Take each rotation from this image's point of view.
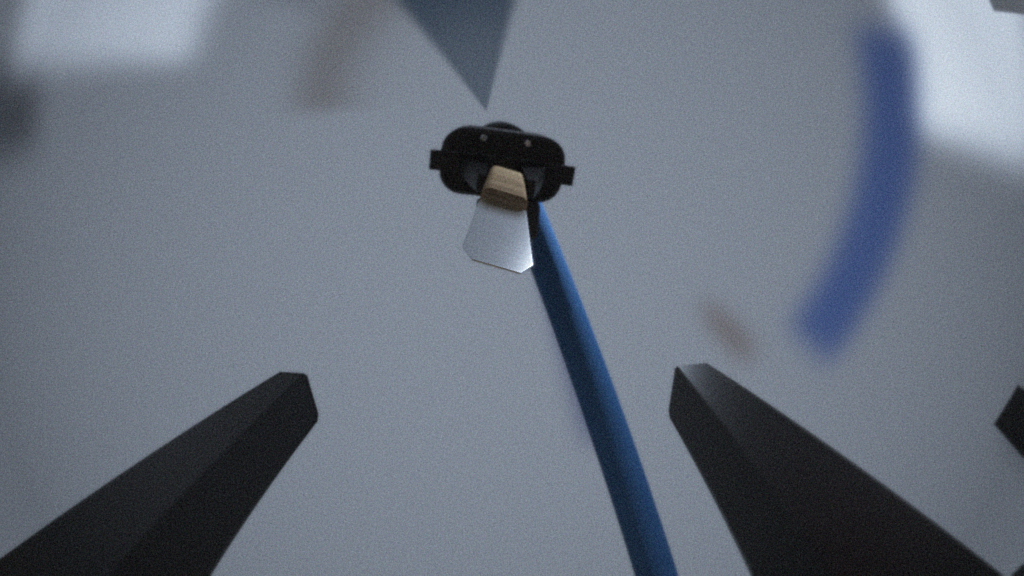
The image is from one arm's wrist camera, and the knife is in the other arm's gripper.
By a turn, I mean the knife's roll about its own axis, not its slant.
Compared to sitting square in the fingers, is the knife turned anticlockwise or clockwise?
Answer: Clockwise
